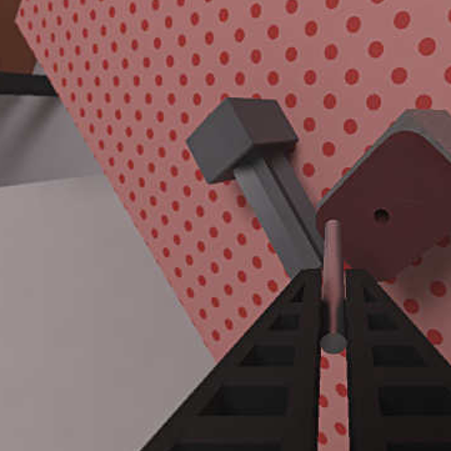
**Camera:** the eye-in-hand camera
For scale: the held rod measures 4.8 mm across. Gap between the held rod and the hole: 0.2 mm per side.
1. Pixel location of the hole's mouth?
(381, 216)

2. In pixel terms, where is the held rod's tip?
(333, 227)

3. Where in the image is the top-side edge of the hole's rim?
(381, 209)

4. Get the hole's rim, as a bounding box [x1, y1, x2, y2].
[373, 209, 389, 223]

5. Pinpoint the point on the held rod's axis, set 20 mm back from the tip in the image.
(333, 268)

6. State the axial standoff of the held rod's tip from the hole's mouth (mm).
18.8

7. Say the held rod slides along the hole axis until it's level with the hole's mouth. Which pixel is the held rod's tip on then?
(353, 202)

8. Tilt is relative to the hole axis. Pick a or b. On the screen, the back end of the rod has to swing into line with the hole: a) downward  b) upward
b

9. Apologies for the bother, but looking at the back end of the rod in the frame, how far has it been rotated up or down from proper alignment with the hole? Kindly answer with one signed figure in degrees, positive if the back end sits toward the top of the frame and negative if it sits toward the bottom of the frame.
-2°

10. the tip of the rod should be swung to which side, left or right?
right

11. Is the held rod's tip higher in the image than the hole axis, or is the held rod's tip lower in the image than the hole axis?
higher
